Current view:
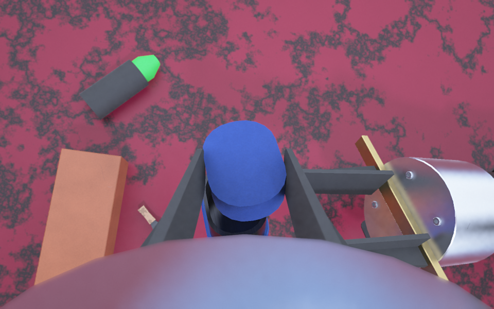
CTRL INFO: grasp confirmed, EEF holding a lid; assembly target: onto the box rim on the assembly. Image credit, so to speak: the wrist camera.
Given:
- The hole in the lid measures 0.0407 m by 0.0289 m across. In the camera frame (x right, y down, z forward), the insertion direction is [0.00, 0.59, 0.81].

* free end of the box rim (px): [233, 198]
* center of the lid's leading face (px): [245, 176]
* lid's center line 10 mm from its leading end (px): [243, 164]
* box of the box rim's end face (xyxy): [201, 163, 267, 238]
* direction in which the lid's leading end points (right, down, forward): [0.06, 0.59, 0.80]
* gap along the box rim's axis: 15 mm
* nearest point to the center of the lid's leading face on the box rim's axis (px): [232, 182]
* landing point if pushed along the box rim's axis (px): [245, 193]
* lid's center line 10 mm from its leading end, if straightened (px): [245, 164]
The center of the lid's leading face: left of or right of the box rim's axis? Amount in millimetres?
right, 6 mm
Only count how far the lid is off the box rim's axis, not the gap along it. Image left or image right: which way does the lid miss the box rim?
Image right
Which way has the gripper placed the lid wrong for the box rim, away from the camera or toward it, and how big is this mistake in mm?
Away from the camera, 3 mm.
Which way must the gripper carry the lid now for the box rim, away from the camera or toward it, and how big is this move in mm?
Toward the camera, 3 mm.
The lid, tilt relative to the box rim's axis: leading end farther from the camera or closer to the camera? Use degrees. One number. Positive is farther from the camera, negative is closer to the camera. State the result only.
0
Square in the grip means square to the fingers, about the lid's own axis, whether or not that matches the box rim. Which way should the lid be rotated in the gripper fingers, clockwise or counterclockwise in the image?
Clockwise
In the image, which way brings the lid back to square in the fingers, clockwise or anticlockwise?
clockwise
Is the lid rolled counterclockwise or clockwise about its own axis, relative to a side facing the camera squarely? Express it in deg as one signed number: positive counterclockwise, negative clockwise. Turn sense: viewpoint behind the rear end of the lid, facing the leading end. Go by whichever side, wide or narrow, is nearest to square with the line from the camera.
7
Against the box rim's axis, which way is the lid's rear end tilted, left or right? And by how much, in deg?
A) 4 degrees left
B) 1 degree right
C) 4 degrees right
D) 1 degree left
A
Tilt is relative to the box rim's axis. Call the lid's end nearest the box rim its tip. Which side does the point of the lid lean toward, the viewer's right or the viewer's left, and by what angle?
The viewer's right, 4°
